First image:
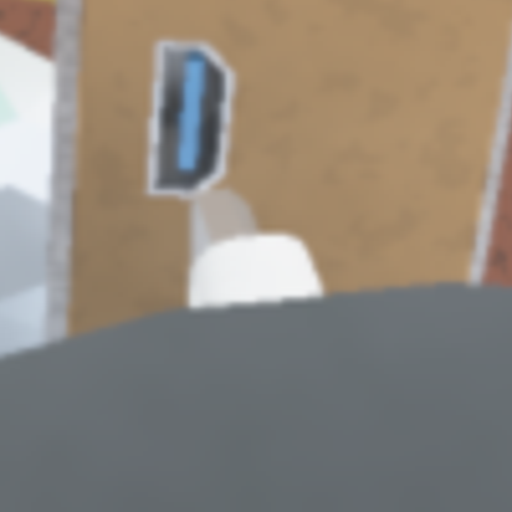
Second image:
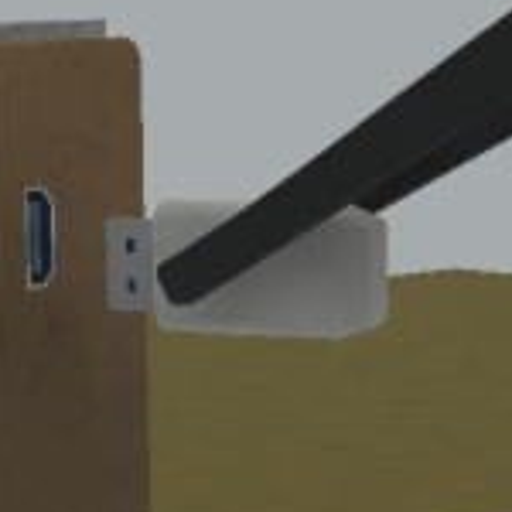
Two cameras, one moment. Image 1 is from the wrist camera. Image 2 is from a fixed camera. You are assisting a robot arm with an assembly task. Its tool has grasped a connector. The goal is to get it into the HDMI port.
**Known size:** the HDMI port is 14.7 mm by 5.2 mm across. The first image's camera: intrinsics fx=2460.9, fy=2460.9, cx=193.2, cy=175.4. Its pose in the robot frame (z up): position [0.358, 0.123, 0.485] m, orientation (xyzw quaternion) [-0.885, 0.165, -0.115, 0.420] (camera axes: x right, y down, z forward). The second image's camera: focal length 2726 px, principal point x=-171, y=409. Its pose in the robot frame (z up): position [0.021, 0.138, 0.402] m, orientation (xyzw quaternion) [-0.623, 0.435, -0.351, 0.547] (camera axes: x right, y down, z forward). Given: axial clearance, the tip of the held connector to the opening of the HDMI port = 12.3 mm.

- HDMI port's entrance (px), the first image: x=190, y=121
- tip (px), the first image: x=217, y=253
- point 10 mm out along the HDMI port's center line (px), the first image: x=185, y=197
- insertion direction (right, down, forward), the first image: [0.04, -0.62, 0.78]
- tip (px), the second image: x=112, y=262
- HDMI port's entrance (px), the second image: x=40, y=237
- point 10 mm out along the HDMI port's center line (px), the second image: x=87, y=240
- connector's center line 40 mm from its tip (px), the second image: x=357, y=271
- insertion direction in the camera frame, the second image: [-0.68, -0.09, 0.73]
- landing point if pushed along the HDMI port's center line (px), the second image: x=53, y=258
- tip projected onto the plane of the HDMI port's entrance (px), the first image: x=222, y=158
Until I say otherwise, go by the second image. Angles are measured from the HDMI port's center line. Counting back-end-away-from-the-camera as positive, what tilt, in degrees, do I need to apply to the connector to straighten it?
-15 degrees
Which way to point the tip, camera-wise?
Away from the camera.
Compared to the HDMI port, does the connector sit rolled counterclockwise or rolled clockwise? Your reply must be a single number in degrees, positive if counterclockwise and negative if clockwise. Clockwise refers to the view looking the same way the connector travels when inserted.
2
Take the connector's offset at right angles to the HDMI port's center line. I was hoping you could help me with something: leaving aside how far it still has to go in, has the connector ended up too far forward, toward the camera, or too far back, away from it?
back
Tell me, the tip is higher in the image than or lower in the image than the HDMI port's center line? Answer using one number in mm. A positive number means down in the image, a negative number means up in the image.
3.2
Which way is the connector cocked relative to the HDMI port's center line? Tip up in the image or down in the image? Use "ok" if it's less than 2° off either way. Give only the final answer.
ok
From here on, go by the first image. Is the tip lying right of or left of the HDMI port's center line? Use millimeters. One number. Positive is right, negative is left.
2.9
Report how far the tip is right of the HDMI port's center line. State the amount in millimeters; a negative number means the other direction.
2.9
